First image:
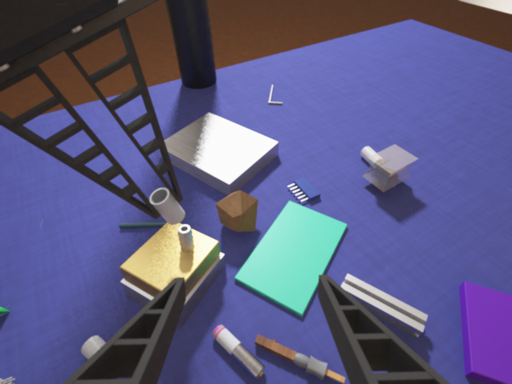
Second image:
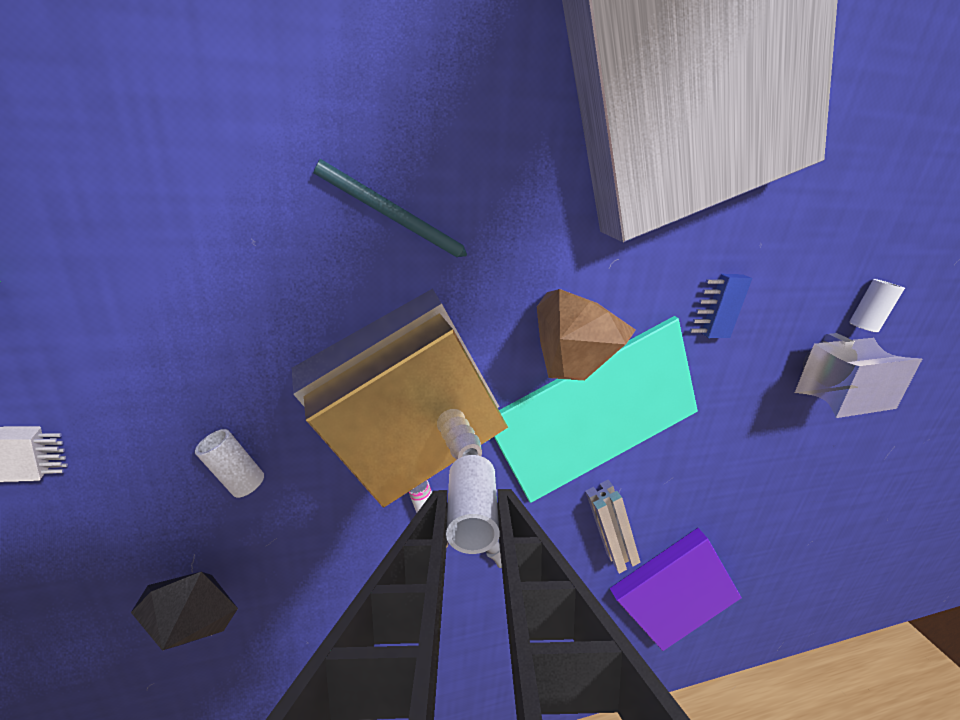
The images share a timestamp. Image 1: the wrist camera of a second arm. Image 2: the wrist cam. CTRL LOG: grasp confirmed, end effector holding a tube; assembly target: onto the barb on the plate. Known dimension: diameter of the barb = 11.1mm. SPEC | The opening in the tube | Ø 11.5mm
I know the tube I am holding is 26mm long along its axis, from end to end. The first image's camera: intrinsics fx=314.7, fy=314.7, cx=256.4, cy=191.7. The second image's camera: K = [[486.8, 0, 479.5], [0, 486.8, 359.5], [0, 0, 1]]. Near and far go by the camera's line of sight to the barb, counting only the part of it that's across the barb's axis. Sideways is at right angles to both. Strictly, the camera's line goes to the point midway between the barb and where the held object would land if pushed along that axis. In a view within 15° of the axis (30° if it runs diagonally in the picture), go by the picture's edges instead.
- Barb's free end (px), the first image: (184, 228)
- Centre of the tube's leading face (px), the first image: (176, 216)
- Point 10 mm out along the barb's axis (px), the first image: (182, 219)
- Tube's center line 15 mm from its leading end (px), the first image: (166, 205)
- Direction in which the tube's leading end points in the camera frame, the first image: [0.24, 0.60, 0.76]
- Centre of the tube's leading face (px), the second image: (472, 472)
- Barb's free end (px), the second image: (470, 454)
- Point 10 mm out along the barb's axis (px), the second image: (480, 472)
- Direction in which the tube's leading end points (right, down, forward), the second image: [-0.02, -0.43, 0.90]
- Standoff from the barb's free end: 12.5 mm
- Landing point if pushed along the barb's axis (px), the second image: (459, 450)
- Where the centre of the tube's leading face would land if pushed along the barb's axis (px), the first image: (178, 228)

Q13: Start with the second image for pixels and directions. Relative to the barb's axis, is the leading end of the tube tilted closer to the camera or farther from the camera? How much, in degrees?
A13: 8 degrees farther

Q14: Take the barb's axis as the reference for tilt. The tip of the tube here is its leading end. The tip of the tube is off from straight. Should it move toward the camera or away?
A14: toward

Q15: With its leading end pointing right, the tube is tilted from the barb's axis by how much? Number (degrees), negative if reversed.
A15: 17

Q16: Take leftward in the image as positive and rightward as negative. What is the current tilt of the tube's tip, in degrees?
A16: -17°

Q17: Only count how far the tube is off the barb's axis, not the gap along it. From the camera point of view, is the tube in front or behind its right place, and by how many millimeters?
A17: In front, 4.0 mm

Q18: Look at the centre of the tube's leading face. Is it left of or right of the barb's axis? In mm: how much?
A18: 2.3 mm left

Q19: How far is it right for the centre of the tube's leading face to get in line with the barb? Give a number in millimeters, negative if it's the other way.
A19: 2.3
